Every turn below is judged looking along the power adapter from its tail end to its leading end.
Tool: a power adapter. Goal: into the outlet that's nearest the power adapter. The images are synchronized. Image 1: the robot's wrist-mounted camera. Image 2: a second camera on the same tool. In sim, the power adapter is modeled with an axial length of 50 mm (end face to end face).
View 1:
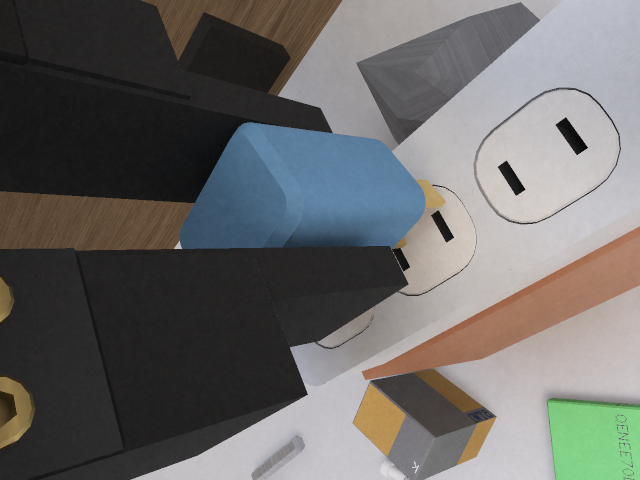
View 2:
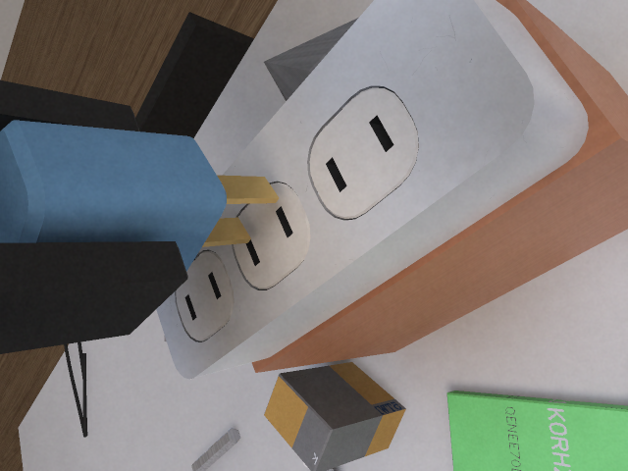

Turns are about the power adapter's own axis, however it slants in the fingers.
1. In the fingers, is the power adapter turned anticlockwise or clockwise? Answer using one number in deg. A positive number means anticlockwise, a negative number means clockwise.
+10
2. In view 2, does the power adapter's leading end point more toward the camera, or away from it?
Away
